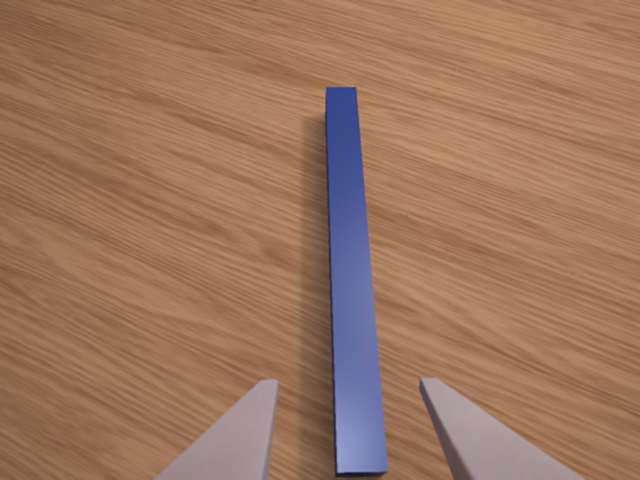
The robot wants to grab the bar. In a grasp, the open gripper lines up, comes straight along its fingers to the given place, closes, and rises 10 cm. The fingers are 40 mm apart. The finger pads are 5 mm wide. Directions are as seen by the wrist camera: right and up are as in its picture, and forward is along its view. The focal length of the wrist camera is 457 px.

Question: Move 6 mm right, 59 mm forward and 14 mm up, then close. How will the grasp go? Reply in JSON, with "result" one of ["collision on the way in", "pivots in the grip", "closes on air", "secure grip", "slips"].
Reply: {"result": "secure grip"}

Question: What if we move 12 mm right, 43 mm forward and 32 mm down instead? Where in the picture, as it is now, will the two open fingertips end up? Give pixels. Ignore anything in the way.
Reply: (321, 433) and (426, 432)

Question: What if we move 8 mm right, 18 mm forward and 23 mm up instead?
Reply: (308, 296) and (431, 295)

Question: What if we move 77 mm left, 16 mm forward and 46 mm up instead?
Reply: (39, 223) and (165, 222)

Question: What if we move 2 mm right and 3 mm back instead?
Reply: (283, 389) and (427, 387)
